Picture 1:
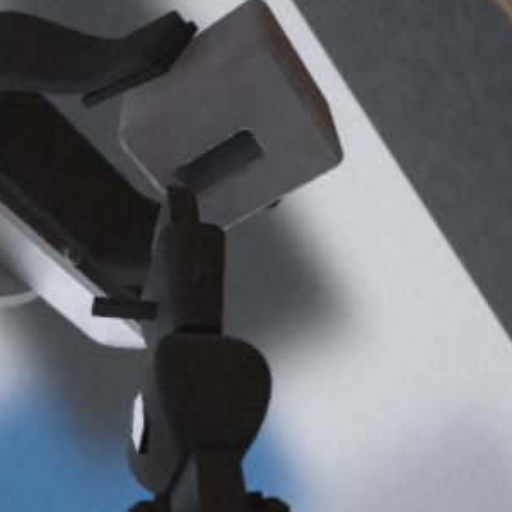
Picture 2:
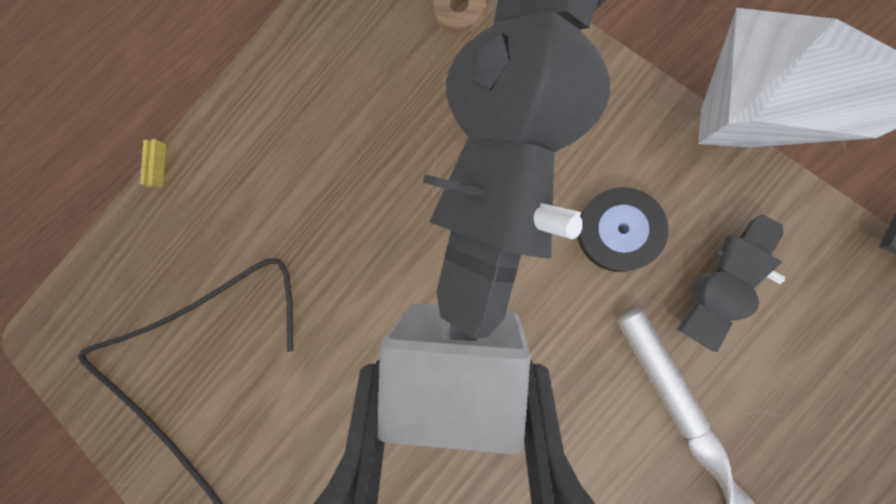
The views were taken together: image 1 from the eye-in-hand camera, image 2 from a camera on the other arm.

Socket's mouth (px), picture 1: (219, 165)
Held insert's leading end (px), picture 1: (171, 206)
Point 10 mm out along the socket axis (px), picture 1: (221, 199)
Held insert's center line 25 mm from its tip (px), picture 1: (184, 327)
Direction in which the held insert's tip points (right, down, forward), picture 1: [-0.11, -0.78, 0.62]
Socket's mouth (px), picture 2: (462, 327)
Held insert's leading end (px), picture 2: (462, 327)
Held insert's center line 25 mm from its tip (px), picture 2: (499, 180)
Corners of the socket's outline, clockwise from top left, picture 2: (450, 316), (478, 318), (477, 340), (443, 337)
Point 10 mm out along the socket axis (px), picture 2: (465, 276)
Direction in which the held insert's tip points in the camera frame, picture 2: [-0.23, 0.96, 0.14]
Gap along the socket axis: 3.0 mm
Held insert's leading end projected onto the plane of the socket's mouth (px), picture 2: (462, 344)
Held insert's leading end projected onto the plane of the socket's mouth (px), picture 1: (171, 196)
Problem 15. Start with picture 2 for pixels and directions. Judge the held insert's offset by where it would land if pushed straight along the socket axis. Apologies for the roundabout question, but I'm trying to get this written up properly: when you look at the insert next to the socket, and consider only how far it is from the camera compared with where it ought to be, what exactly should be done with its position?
Move it farther from the camera
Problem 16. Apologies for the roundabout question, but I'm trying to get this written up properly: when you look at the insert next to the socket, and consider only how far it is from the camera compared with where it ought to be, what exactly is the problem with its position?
It's too close to the camera
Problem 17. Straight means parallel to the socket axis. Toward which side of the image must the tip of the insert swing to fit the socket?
Right
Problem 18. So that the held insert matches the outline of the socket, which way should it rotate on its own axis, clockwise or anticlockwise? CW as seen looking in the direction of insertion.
Clockwise
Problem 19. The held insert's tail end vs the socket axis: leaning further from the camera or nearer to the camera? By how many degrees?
1 degree nearer
